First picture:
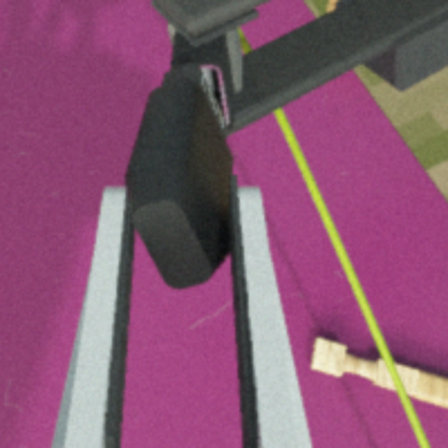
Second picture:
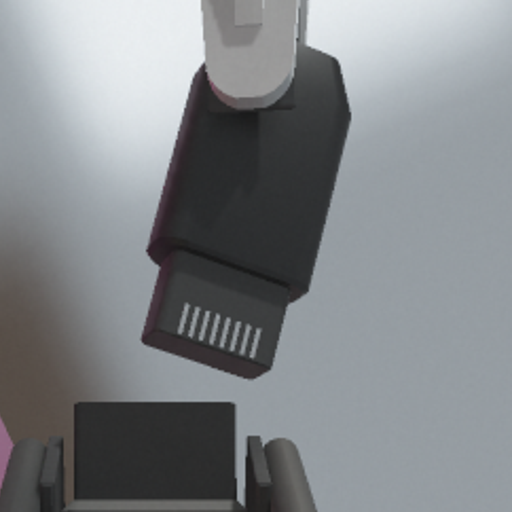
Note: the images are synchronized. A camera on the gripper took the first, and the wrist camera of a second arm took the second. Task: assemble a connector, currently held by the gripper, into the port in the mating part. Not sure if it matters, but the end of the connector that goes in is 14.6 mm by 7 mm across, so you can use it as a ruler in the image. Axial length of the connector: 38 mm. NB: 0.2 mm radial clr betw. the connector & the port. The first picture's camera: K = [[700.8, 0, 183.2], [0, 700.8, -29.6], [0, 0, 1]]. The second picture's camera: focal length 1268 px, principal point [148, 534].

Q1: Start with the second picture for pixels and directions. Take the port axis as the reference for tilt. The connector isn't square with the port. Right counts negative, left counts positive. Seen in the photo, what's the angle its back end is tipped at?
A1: -14.4°
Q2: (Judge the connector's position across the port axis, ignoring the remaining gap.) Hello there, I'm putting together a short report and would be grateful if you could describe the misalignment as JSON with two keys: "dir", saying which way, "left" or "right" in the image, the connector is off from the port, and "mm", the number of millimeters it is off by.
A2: {"dir": "right", "mm": 5.8}
